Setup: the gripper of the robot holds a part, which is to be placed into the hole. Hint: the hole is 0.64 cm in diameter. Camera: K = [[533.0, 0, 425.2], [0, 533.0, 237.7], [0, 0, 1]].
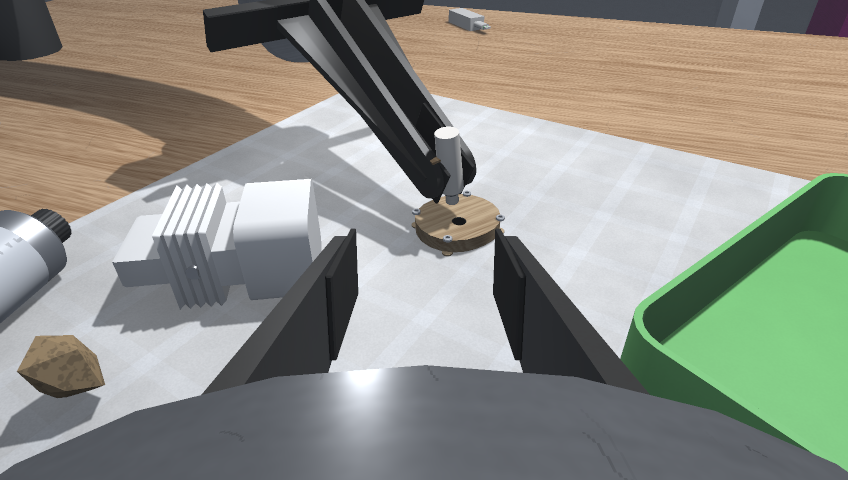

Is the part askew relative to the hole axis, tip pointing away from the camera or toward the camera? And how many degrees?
Away, 4°
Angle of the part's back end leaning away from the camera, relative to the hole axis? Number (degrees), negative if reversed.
-4
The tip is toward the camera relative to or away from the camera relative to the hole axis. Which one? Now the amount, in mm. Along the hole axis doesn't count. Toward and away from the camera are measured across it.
Away, 3 mm
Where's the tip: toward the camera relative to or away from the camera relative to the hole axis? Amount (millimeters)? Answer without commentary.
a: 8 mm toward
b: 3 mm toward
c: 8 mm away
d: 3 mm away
d
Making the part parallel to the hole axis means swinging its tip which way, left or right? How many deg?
Left, 5°
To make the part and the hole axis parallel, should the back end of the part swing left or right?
Right
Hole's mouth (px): (459, 221)
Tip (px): (452, 201)
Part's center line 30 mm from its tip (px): (447, 144)
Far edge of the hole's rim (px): (459, 217)
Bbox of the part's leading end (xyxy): [445, 197, 459, 205]
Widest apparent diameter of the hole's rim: 14 px
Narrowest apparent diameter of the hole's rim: 8 px
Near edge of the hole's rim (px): (459, 225)
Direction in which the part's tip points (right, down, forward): [0.10, 0.76, 0.64]
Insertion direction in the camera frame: [0.01, 0.81, 0.59]
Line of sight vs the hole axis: 56°
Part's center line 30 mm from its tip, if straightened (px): (453, 142)
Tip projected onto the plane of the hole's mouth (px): (452, 217)
